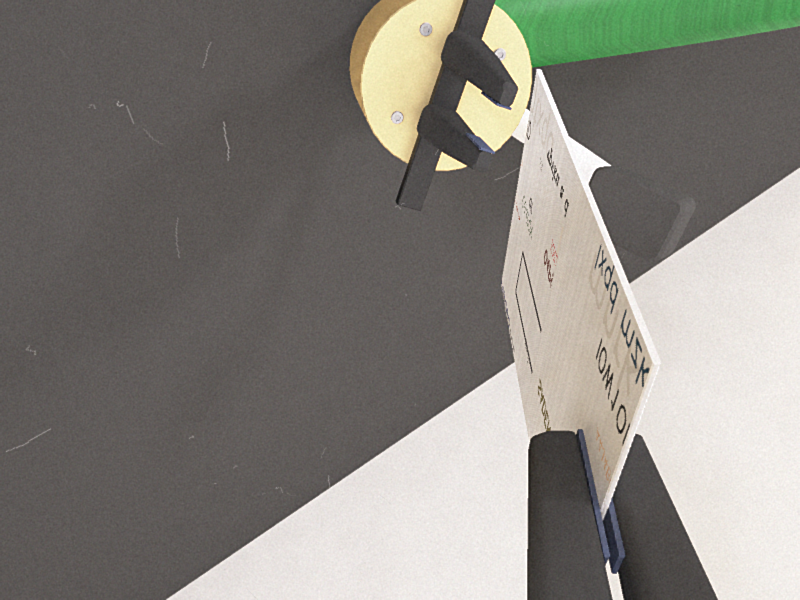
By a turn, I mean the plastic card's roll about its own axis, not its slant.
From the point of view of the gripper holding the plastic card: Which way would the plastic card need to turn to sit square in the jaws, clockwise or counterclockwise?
Counterclockwise
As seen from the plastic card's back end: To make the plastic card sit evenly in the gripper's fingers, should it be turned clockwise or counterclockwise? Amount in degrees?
Counterclockwise, 3 degrees
